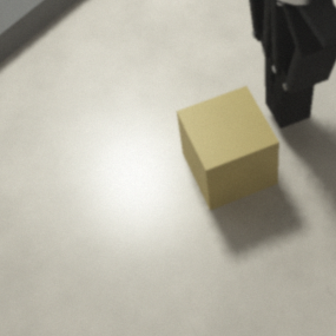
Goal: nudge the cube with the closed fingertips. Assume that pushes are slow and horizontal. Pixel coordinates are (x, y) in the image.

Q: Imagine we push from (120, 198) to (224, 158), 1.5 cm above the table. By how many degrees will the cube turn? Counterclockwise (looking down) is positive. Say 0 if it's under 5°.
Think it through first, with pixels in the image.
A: In the image, it goes mostly right.
The center of mass is at (228, 148). Projected to the push's height, it's at (228, 156).
The push's line passes through the center of mass.
Pushing right, through the center of mass, slides it with almost no turn.
Answer: 0
